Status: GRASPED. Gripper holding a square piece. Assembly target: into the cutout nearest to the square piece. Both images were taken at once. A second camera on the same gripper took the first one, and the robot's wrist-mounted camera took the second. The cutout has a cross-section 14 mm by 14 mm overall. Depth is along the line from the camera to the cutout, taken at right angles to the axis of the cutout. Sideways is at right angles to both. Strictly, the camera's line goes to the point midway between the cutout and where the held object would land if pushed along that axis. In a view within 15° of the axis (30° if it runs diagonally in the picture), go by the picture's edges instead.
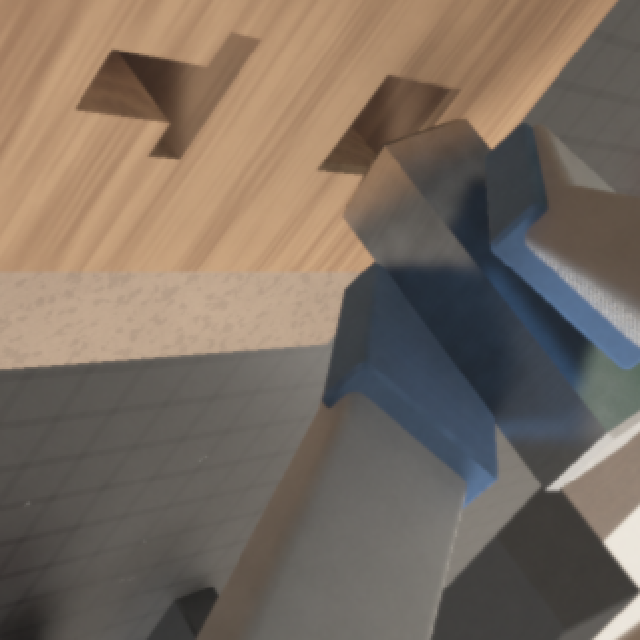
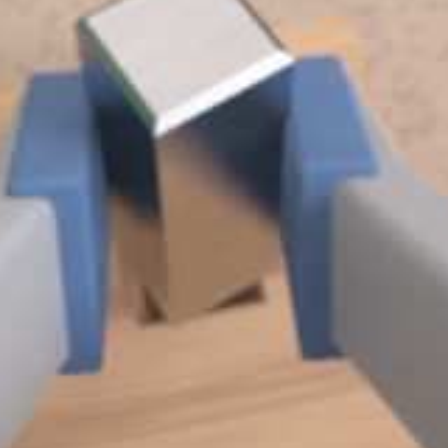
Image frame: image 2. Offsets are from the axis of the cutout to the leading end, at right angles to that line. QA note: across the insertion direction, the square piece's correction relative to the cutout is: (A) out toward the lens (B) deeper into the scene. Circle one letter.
B
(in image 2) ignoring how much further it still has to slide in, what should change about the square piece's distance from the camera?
make it farther
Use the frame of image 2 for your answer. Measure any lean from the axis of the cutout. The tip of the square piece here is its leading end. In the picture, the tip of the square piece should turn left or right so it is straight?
right
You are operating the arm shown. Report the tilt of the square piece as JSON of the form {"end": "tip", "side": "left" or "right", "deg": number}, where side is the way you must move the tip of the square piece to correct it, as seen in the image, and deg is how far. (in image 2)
{"end": "tip", "side": "right", "deg": 6.3}
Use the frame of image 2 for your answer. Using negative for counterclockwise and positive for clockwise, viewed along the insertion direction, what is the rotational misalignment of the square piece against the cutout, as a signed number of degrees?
-21.9°
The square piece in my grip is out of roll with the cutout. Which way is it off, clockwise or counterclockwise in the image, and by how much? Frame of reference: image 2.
Counterclockwise, by 21.9°.
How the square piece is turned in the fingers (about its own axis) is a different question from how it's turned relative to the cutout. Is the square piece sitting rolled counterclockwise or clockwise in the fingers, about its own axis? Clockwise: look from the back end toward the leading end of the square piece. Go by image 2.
counterclockwise
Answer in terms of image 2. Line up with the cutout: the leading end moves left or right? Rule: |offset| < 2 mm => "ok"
ok
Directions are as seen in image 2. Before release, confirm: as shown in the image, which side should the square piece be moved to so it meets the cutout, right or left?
Left
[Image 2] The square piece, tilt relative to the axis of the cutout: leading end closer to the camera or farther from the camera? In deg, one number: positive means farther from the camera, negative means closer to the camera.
-6.0
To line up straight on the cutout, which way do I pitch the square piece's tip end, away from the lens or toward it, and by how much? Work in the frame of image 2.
Away from the lens, 6.0°
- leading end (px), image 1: (400, 162)
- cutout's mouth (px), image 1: (390, 129)
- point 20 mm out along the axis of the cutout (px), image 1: (488, 240)
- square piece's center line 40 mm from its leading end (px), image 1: (611, 433)
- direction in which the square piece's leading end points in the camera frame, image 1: [-0.57, -0.73, 0.37]
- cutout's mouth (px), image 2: (186, 254)
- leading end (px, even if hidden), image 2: (194, 253)
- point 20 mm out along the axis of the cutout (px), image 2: (165, 190)
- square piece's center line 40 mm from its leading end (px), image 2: (182, 43)
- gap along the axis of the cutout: 5.2 mm
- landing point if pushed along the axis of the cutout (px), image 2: (199, 268)
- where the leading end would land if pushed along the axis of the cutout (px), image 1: (376, 134)
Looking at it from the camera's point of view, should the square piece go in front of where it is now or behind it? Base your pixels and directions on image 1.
behind
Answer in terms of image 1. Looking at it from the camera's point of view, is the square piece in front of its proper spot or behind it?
front
